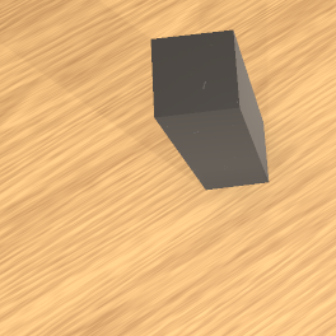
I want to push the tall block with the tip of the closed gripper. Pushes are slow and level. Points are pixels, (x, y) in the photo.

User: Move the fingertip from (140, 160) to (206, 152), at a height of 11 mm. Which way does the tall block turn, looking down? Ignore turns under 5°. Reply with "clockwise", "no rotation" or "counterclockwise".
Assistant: no rotation
